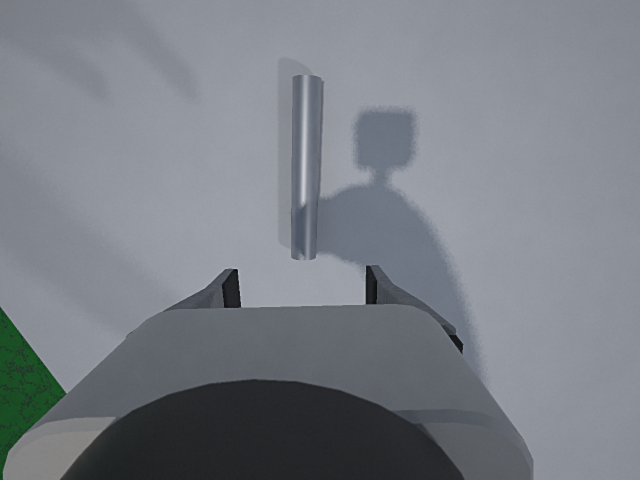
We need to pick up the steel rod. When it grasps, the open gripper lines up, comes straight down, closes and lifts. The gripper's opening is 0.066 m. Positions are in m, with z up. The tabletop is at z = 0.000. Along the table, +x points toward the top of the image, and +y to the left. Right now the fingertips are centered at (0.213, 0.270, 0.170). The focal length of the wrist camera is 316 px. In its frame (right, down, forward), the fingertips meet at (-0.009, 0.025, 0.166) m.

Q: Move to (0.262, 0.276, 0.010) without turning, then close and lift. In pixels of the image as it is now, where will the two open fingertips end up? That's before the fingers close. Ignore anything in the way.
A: (269, 176) and (337, 175)

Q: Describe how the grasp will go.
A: It's held firmly, and lifts cleanly.
